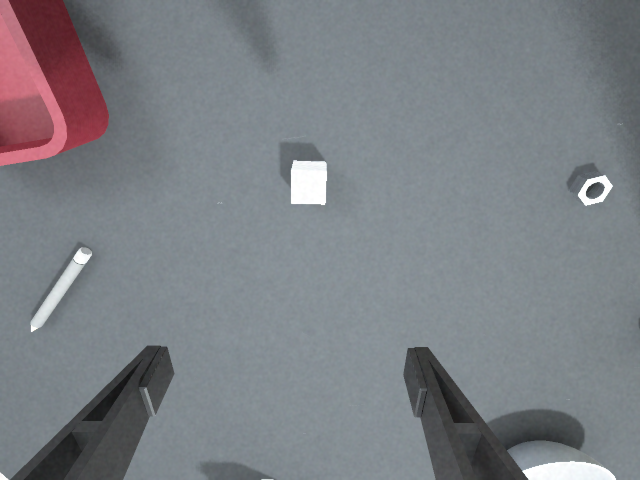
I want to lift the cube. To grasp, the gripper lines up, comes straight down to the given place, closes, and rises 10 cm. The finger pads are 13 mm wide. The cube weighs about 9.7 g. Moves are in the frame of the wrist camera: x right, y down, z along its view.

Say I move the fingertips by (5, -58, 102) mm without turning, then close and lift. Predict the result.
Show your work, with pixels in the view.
Open fingertips: (248, 211) and (372, 211)
Their height above the table: 32 mm
Way in: clear.
Between the pads: nothing. They close 10 mm short of it.
Answer: The fingers miss it, and close on air.

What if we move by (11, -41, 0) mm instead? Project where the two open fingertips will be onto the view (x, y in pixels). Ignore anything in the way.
(204, 236) and (437, 237)

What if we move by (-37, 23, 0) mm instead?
(61, 428) and (293, 429)

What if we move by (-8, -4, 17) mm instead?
(168, 333) and (372, 334)

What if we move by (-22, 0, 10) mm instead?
(123, 349) and (337, 351)

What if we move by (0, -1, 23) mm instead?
(195, 338) and (391, 339)

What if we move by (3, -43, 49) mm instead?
(221, 233) and (385, 234)

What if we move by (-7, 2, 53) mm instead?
(203, 327) and (364, 328)
